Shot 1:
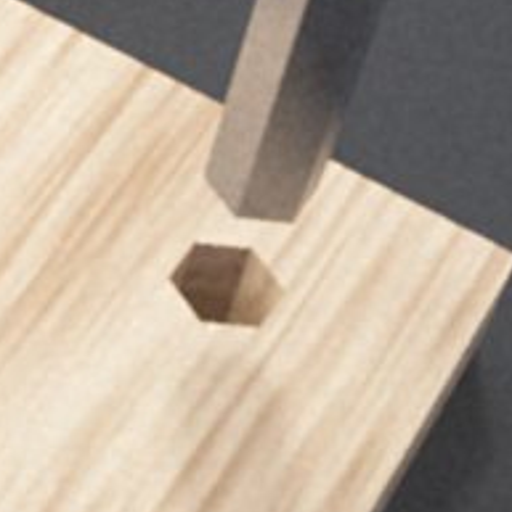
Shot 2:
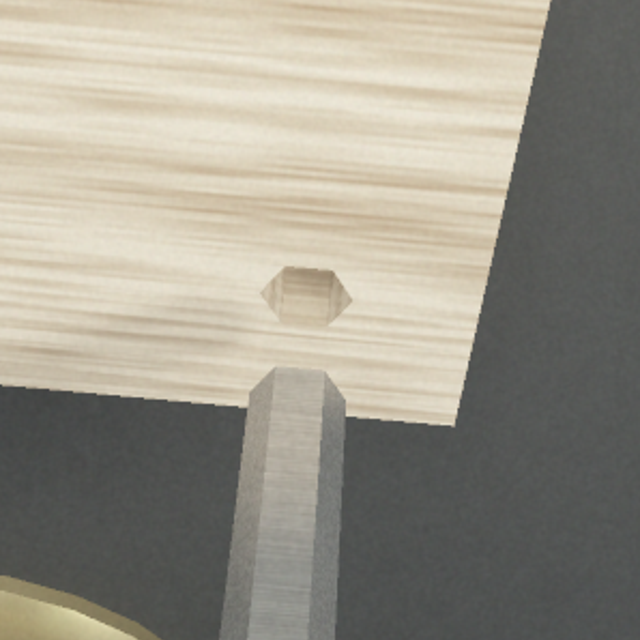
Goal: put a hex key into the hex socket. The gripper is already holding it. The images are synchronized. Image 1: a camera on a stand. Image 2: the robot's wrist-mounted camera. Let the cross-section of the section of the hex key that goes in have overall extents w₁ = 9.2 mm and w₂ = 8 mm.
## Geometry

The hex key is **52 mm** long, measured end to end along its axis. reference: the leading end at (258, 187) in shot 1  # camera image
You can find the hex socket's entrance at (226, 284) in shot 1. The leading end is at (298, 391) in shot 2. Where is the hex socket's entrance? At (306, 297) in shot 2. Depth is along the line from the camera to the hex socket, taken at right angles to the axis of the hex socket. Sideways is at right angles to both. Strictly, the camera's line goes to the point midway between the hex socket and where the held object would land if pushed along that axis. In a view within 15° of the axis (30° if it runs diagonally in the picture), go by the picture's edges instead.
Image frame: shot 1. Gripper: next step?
It's lined up and straight, so push it straight in.
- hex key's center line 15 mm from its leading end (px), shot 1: (302, 57)
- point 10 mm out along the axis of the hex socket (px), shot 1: (252, 206)
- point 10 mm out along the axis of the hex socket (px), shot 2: (299, 372)
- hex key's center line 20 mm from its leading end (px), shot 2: (282, 579)
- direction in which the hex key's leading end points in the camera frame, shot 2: [0.06, -0.65, 0.76]
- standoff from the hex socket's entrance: 1.24 cm
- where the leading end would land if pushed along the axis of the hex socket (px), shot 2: (306, 297)
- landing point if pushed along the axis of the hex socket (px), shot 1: (226, 284)
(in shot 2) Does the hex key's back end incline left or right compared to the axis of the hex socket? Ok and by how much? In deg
0°
